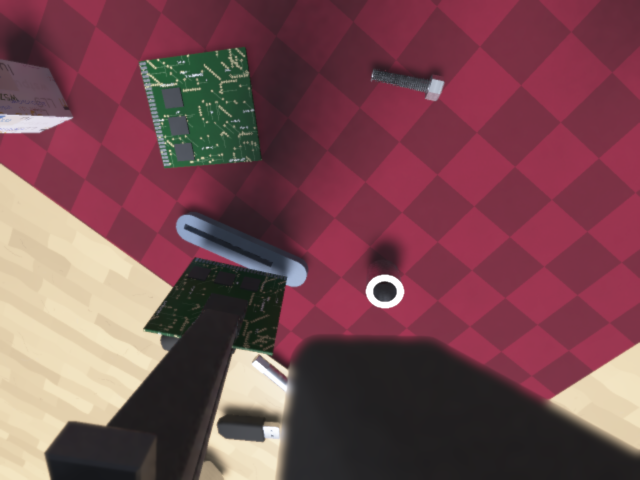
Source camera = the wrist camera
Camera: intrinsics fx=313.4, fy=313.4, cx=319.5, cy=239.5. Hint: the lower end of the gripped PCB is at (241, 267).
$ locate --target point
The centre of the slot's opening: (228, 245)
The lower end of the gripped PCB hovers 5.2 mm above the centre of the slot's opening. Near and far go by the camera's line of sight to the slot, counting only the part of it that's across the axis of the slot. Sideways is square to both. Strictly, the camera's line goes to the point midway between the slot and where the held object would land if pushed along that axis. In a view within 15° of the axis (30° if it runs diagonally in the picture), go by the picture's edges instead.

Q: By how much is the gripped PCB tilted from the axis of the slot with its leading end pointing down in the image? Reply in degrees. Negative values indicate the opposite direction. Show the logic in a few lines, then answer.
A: Leading end at (241, 267)
20 mm back along its center line: (232, 288)
If it were straight, that would be at (228, 283)
The difference has a component of 6.7 px down in the image
At about 1.87 px/mm, that's 6.7 / 1.87 = 3.6 mm
Its back end leans asin(3.6 / 20) = 10° that way, so its leading end points up in the image
So: -10
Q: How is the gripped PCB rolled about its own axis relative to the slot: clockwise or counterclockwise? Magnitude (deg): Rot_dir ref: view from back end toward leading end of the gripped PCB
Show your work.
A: Across its leading end, its midline runs from (196, 258) to (286, 277)
Matched to the slot, that would run from (197, 252) to (284, 282)
So it's rolled about 8° counterclockwise
So: counterclockwise, 8 degrees
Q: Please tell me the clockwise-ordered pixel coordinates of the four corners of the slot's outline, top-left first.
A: (185, 223), (273, 262), (270, 267), (183, 228)
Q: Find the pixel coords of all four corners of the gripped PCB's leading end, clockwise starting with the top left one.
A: (196, 257), (286, 276), (285, 278), (196, 259)
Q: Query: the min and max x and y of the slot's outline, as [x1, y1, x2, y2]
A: [183, 223, 273, 267]
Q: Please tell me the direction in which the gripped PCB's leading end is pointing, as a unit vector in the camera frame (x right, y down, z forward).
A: [0.02, -0.46, 0.89]
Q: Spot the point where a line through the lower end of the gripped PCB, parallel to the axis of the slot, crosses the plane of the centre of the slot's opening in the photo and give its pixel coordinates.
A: (244, 264)
